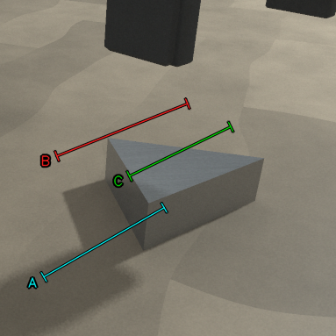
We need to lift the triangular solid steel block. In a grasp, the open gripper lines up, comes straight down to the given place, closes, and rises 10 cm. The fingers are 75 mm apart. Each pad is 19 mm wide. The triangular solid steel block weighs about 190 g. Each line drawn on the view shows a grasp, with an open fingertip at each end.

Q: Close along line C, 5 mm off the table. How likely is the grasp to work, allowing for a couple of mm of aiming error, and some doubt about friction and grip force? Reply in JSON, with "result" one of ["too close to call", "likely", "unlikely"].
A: {"result": "unlikely"}
